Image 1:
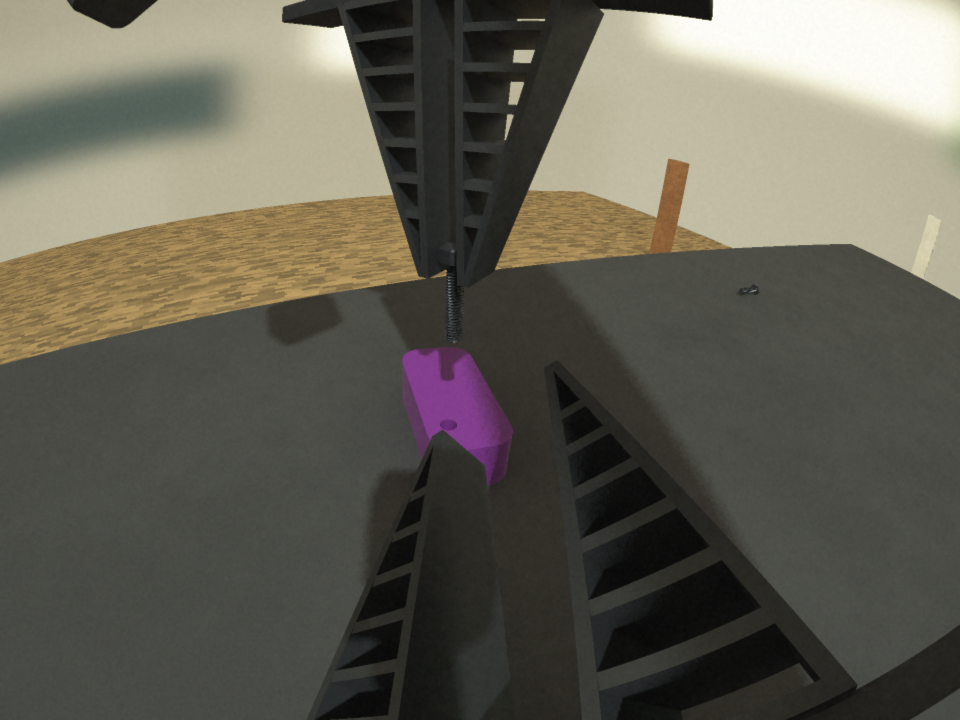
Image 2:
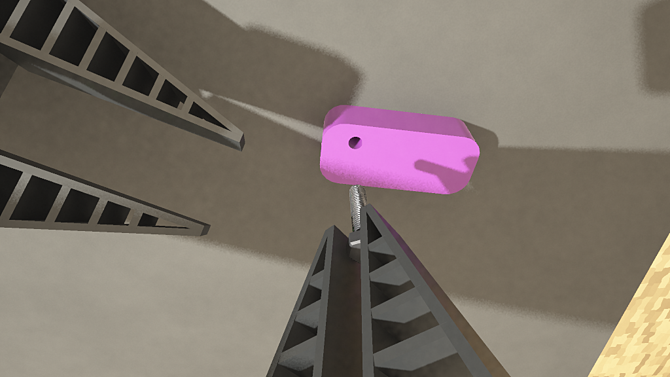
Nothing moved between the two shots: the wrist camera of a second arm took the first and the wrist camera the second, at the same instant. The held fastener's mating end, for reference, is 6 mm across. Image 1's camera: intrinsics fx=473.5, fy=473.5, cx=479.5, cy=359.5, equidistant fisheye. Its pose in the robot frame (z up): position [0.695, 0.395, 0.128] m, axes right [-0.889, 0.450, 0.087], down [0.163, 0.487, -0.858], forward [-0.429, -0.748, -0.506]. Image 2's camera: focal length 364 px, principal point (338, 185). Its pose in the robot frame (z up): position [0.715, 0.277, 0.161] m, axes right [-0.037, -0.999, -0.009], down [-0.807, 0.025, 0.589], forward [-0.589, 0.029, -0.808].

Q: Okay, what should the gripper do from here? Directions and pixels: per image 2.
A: It's lined up and straight, so slide it straight in.
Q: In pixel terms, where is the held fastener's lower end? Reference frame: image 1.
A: (453, 339)
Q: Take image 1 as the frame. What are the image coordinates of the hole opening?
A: (448, 424)
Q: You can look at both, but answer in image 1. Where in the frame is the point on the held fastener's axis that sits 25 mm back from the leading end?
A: (456, 265)
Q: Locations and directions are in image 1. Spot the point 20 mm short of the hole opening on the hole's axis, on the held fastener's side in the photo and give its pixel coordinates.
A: (451, 378)
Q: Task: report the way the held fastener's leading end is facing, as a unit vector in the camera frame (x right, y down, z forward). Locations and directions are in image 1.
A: [-0.05, 0.87, 0.49]
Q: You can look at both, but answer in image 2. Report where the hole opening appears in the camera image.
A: (355, 143)
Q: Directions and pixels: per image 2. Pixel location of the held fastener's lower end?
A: (357, 190)
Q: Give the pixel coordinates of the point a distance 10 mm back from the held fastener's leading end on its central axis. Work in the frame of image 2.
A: (359, 208)
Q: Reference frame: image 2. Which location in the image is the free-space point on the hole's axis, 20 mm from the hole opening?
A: (356, 167)
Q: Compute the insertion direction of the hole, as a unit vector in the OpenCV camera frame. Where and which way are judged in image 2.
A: [0.01, -0.59, 0.81]
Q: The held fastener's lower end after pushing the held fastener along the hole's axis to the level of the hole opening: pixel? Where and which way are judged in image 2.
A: (354, 142)
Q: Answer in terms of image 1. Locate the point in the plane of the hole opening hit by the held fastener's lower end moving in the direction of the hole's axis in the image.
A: (447, 425)
